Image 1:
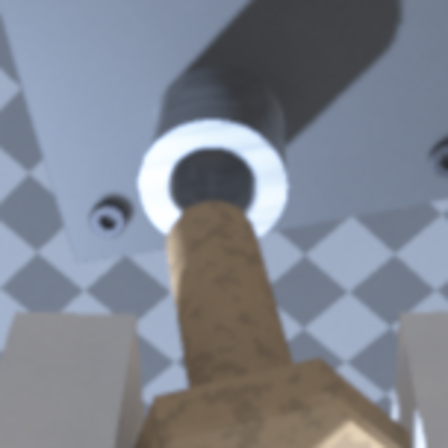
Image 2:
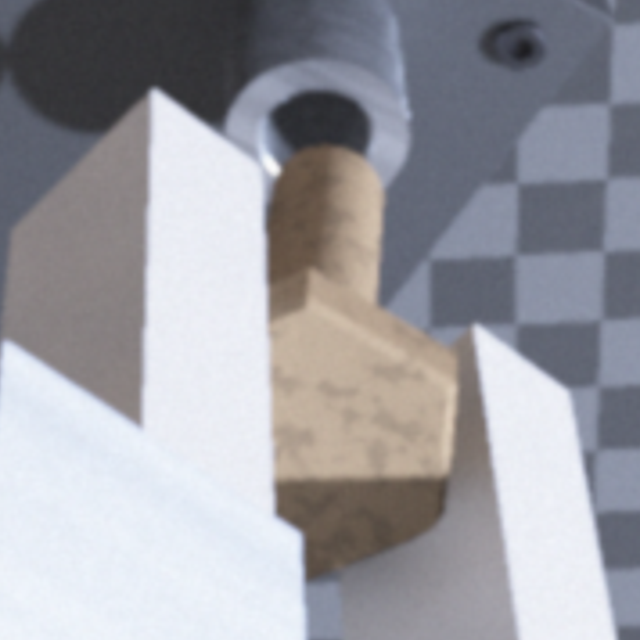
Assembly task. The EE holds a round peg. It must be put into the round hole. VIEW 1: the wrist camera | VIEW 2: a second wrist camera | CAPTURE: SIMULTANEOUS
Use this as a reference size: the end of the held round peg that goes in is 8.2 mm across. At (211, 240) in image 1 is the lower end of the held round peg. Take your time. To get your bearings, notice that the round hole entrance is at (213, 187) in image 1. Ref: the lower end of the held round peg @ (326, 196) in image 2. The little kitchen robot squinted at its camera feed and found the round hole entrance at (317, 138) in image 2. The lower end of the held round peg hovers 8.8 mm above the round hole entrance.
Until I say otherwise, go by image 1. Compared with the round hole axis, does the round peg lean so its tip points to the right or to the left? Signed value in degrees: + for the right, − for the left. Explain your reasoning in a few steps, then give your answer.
Tip at (211, 240)
20 mm back along its center line: (242, 381)
If it were straight, that would be at (200, 375)
The difference has a component of 41.7 px to the right
At about 13.35 px/mm, that's 41.7 / 13.35 = 3.1 mm
Its tail end leans asin(3.1 / 20) = 9° that way, so its tip points to the left
Answer: -9

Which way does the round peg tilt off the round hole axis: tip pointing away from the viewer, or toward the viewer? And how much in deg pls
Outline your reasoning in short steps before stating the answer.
If it were straight, the round peg would be seen about 31° from end-on
It's seen about 33° from end-on
Its tail end leans 33 - 31 = 2° away from the viewer, so its tip points toward the viewer
Answer: 2° toward

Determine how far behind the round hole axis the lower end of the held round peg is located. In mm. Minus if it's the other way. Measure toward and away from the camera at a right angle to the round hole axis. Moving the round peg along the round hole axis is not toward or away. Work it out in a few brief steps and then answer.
Image 1: tip at (211, 240), round hole at (213, 187)
Image 2: tip at (326, 196), round hole at (317, 138)
Let g be the gap along the axis, d the offset away from image 1's camera, and s the offset to the right in image 1
s ≈ 0.2 mm
In image 1 it looks 4.8 mm out along the axis: 0.47 g + 0.88 d = 4.8
In image 2 it looks 4.3 mm out along the axis: 0.55 g - 0.52 d - 0.65 s = 4.3
Solving: g = 8.8 mm, d = 0.8 mm
Answer: 0.8

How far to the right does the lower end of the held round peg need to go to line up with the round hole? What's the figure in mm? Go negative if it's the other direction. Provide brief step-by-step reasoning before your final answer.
Tip at (211, 240), round hole at (213, 187)
Gap along the axis ≈ 8.8 mm
Pushed straight in, it lands at (215, 194)
Its miss has a component of 2.3 px to the right
Scale that way ≈ 10.31 px/mm
Offset = 2.3 / 10.31 = 0.2 mm
Answer: -0.2
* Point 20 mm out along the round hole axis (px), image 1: (203, 302)
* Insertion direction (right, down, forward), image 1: [-0.03, -0.34, 0.94]
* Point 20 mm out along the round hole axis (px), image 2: (326, 295)
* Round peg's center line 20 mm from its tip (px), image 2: (311, 333)
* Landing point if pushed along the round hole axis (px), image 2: (322, 130)
